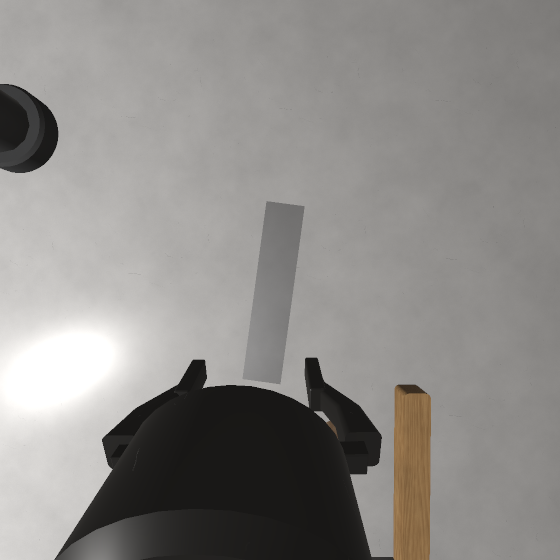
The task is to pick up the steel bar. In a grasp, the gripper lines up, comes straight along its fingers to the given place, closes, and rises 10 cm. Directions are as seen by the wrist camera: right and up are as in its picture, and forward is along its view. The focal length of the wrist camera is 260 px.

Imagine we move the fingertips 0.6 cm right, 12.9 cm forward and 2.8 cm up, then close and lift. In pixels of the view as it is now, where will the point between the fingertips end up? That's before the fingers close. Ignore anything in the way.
(273, 299)

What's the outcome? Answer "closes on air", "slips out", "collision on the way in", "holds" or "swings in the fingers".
closes on air

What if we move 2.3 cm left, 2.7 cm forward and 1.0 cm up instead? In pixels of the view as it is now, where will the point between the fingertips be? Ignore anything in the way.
(223, 338)

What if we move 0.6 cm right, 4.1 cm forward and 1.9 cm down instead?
(268, 374)

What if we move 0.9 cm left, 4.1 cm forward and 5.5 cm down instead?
(248, 425)

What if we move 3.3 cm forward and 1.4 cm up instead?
(260, 330)

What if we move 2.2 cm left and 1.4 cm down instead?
(215, 394)

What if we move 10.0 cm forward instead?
(265, 331)

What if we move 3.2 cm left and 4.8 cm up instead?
(197, 281)

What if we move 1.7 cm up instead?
(255, 336)
